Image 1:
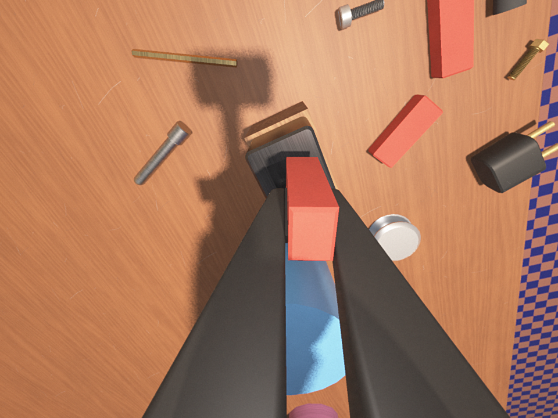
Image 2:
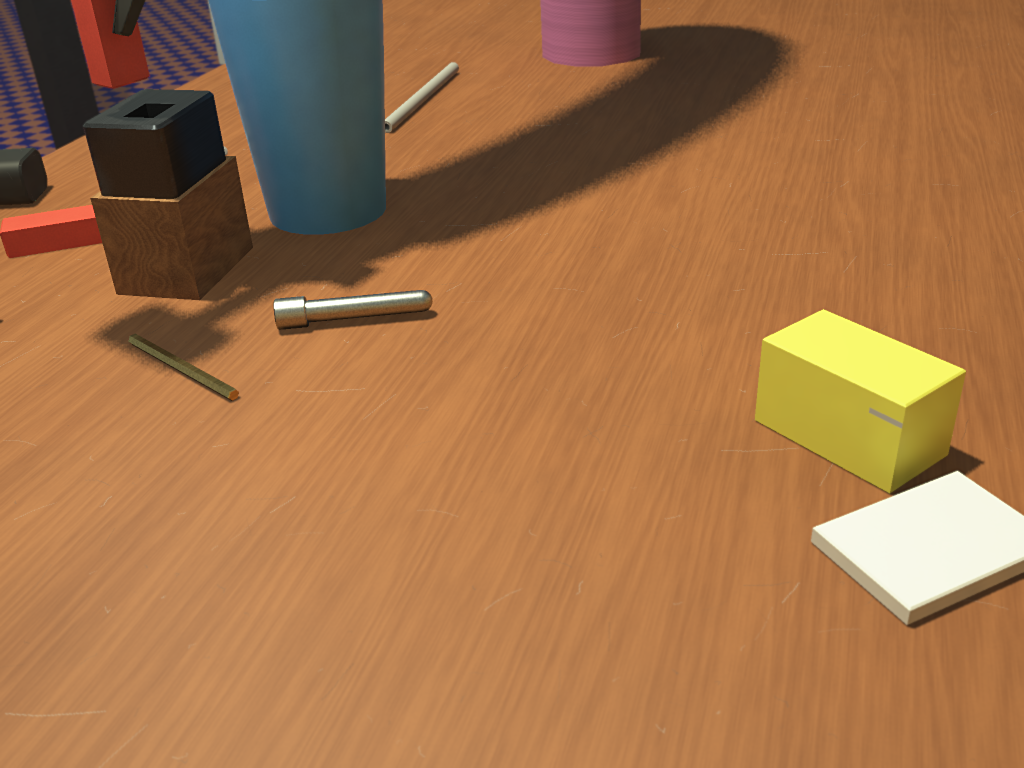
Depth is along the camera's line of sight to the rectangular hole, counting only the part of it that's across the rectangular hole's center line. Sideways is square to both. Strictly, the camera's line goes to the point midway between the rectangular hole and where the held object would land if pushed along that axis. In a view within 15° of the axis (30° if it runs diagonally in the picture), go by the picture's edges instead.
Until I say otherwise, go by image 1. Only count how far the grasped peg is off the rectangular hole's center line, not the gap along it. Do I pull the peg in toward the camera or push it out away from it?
Push it out away from the camera, 4.7 mm.
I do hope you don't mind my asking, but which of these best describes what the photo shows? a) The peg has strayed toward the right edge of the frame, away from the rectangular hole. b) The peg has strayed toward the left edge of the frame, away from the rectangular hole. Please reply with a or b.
a
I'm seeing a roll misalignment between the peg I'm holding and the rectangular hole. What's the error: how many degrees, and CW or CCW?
23.8° CW
